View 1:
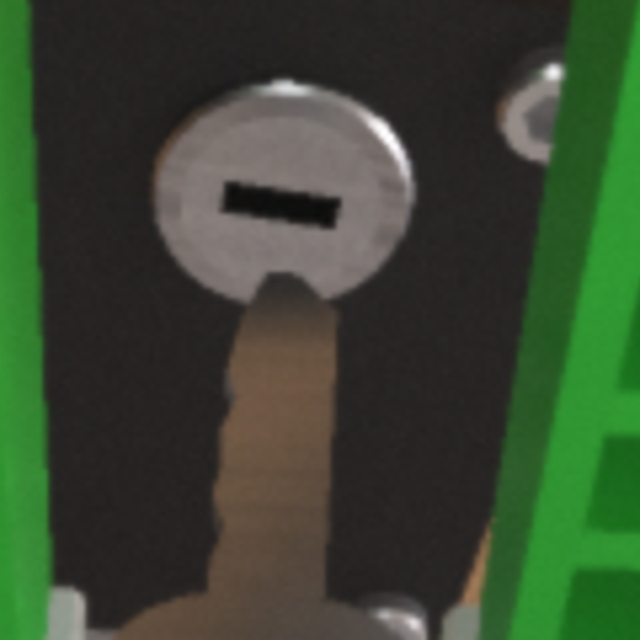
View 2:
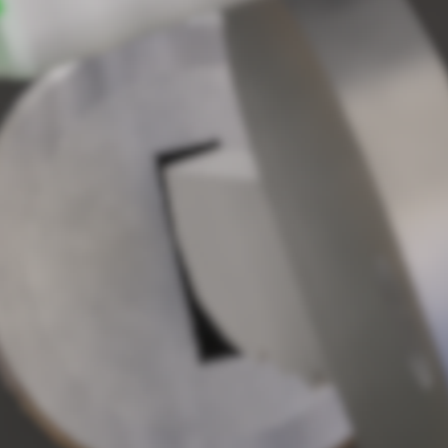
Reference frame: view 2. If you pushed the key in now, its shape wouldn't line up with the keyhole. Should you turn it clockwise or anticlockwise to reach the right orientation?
Turn it clockwise.
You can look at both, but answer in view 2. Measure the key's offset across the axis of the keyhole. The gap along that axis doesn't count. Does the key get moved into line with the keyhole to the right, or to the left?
right
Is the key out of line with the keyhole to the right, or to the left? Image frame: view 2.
left
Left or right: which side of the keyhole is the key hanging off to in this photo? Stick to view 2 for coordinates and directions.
left
